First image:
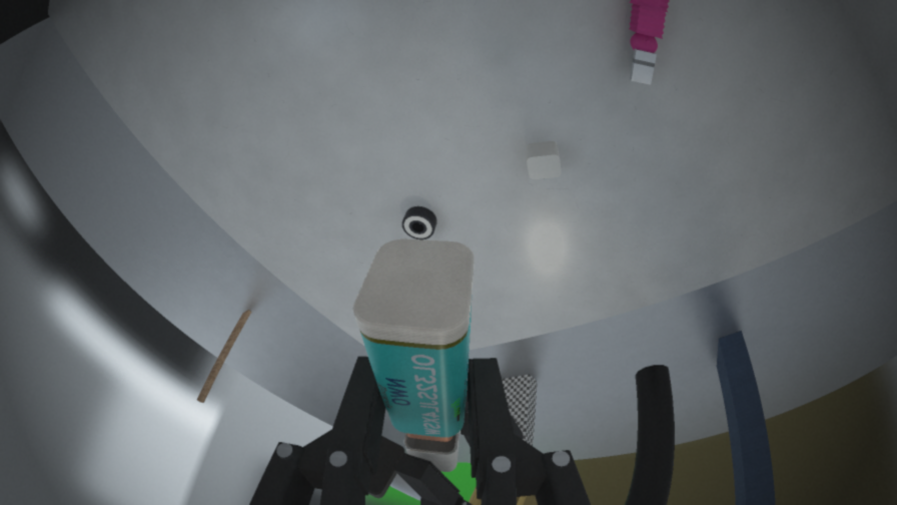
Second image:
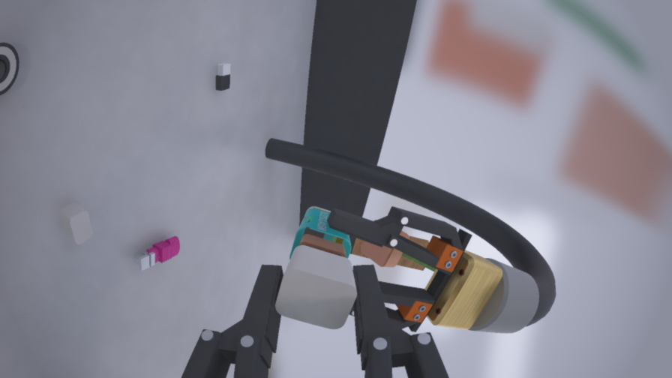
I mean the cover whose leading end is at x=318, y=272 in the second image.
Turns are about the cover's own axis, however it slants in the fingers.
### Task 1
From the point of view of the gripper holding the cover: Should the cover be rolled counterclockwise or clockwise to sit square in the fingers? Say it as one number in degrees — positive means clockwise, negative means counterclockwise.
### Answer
-18.5
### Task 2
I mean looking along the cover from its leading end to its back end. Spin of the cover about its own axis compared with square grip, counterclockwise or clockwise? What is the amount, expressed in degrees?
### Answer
18.5 deg counterclockwise
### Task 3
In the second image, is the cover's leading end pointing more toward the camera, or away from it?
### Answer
Away
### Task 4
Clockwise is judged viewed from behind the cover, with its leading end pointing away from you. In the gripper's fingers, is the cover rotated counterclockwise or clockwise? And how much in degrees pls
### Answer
18.5 deg clockwise
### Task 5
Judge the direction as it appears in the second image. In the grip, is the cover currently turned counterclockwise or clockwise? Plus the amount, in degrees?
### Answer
18.5 deg clockwise
